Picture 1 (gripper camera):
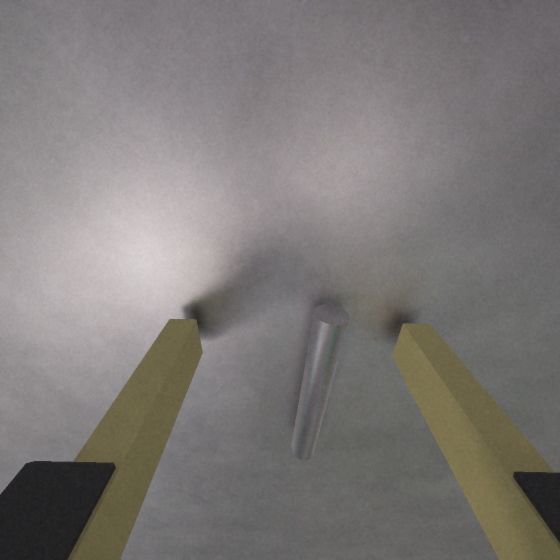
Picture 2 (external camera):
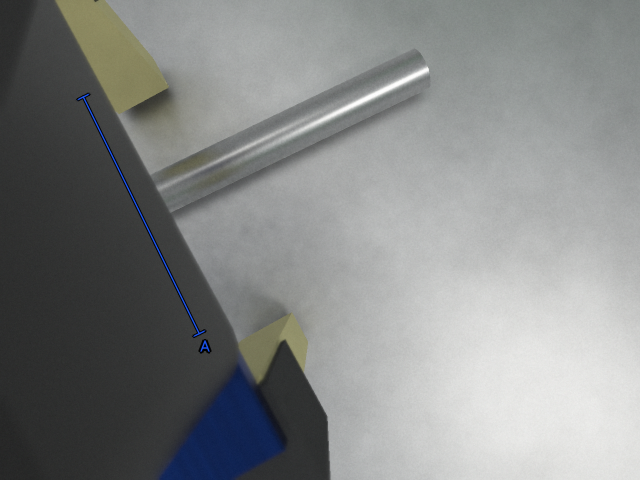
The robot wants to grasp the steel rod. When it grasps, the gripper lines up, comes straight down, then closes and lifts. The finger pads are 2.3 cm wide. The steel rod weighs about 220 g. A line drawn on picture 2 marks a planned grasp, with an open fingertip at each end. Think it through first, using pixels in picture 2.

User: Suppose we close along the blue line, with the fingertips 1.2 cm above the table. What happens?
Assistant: Open fingertips: (83, 96) and (199, 333)
Way in: clear.
The fingers overlap it by 0.5 cm from their tips.
They meet a corner or a slope.
That's too steep for friction to hold.
Answer: It slips out of the fingers as they lift.
